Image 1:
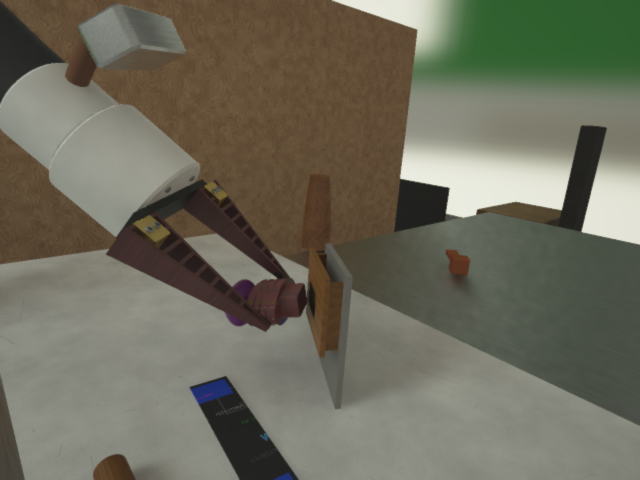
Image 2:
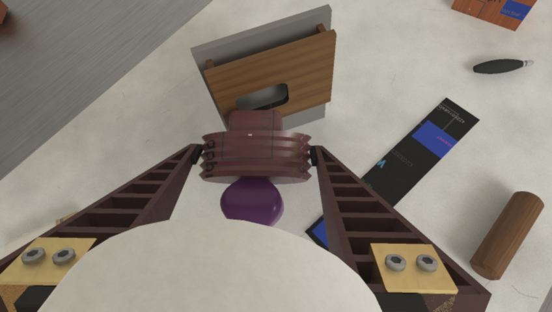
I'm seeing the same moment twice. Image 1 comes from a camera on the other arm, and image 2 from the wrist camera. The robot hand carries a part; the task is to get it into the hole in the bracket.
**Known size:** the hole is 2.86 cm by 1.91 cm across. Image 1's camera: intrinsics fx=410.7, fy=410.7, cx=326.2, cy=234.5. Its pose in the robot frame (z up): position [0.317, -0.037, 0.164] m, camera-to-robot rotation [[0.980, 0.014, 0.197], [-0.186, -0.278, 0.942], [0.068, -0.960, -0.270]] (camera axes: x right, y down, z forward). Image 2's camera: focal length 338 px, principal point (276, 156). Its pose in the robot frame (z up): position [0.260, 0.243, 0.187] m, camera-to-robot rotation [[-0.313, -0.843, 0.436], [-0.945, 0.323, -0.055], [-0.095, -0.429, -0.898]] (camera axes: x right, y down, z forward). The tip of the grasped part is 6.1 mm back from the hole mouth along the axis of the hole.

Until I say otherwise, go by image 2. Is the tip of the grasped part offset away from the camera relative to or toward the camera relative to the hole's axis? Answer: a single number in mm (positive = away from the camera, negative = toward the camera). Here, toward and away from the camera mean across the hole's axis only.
2.5
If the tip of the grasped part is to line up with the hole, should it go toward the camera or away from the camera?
toward
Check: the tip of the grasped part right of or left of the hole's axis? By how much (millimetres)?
left, 6.0 mm
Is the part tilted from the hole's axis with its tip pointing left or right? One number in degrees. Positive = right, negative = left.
20.7
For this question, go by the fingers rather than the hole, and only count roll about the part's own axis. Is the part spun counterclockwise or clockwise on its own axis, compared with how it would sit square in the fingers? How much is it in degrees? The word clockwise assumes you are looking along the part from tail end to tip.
counterclockwise, 3.9°
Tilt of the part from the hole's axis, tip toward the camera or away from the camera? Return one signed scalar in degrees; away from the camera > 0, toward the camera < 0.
-10.1
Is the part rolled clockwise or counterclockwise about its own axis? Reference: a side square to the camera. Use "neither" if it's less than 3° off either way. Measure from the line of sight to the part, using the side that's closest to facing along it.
counterclockwise
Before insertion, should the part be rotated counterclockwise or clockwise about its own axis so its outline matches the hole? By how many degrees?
clockwise, 0.7°
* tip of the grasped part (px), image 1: (302, 299)
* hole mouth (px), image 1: (312, 299)
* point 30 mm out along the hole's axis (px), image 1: (270, 300)
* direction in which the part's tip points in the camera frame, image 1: [0.98, -0.07, -0.19]
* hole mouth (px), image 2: (263, 100)
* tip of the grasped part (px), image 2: (256, 116)
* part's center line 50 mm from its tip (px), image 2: (253, 210)
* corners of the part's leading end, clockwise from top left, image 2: (230, 110), (279, 109), (281, 121), (236, 121)
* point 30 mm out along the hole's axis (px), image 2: (281, 147)
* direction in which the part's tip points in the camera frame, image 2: [0.02, -0.97, 0.25]
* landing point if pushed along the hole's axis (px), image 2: (253, 107)
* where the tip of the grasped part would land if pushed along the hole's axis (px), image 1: (310, 299)
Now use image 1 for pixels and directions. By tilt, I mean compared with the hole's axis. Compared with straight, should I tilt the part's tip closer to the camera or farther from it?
Farther from the camera.
